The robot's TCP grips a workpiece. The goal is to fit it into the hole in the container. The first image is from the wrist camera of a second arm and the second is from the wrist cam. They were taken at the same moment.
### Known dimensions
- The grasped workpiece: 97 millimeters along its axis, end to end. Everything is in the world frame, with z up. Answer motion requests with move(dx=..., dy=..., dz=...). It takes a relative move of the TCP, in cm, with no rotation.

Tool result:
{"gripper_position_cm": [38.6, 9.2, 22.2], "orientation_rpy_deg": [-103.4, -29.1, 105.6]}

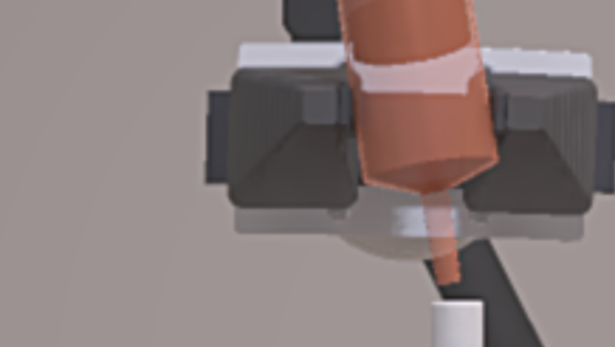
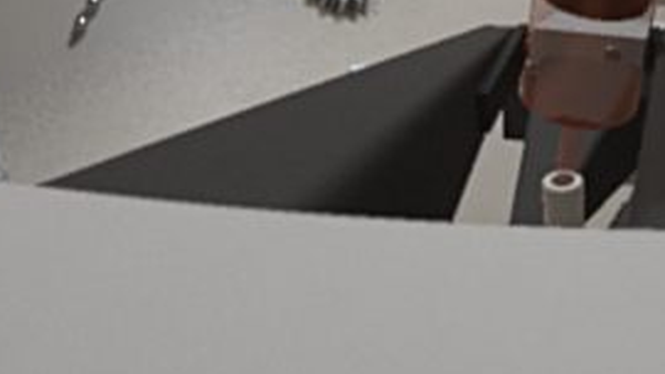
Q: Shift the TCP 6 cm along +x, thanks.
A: move(dx=6.0, dy=0.0, dz=0.0)
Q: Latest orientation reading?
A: [-103.4, -29.1, 105.6]
